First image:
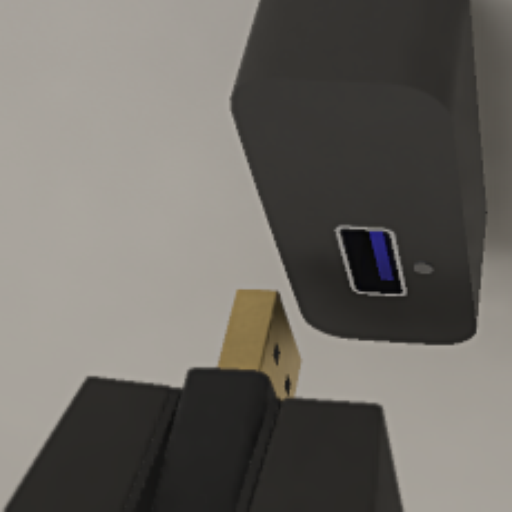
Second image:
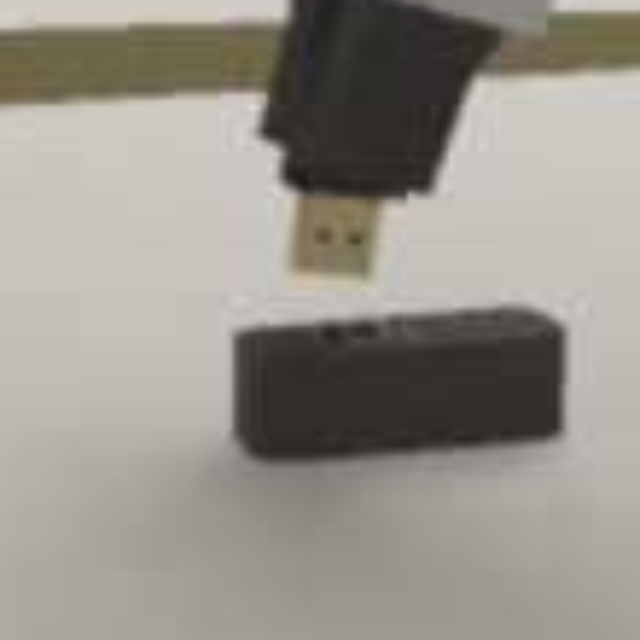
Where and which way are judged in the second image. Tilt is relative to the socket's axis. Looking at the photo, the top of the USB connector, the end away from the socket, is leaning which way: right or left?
right
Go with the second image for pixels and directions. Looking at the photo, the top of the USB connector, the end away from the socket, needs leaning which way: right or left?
left
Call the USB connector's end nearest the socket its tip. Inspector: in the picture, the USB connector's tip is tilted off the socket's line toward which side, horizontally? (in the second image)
Left
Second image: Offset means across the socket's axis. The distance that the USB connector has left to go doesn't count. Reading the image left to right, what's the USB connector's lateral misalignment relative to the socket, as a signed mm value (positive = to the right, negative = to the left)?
-5 mm
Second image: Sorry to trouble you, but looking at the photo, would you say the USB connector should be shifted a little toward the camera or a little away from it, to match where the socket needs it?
toward
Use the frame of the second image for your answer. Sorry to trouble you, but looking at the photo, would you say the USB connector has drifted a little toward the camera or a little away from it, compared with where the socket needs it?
away
